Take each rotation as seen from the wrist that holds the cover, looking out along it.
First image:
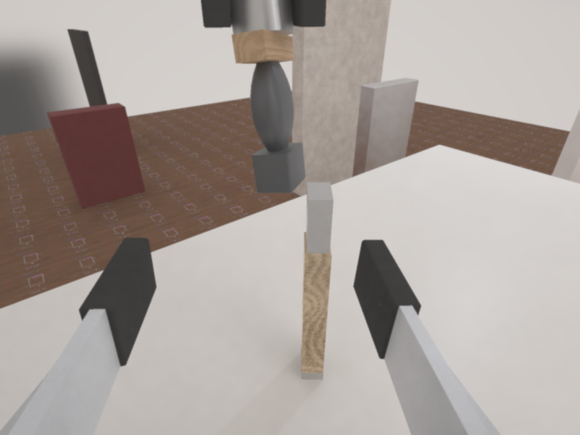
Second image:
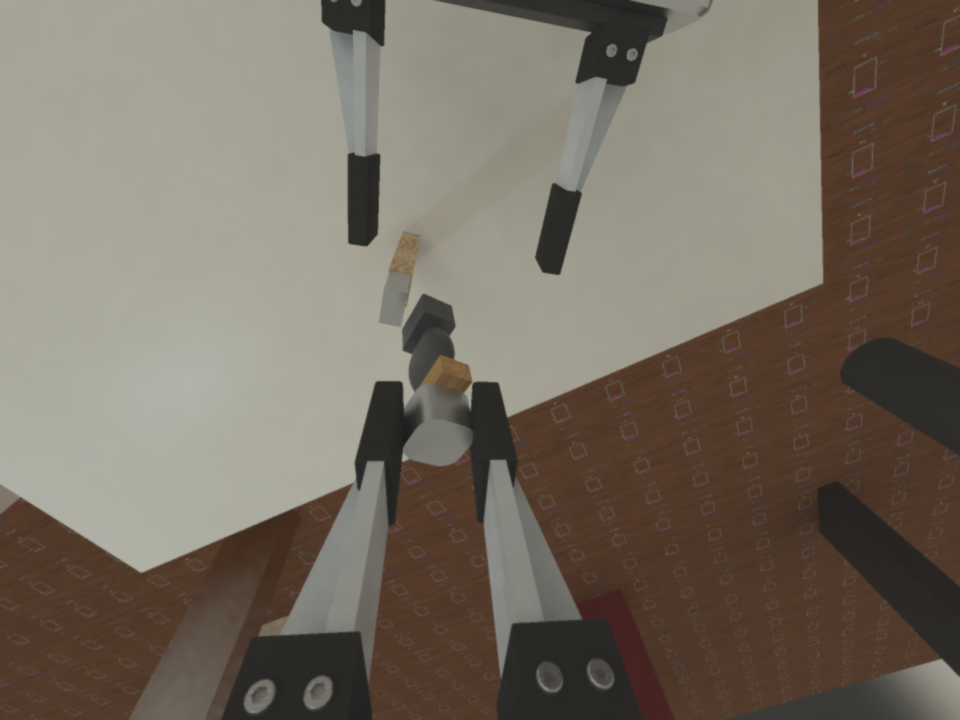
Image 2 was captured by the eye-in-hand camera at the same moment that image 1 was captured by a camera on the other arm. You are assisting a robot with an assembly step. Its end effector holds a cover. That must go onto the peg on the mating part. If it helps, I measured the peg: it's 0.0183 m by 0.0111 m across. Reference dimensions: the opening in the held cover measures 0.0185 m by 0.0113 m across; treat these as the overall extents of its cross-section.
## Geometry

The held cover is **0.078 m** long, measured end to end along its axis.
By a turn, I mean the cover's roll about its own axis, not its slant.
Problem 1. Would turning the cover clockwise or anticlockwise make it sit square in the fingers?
Anticlockwise
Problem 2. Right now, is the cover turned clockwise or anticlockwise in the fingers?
Clockwise
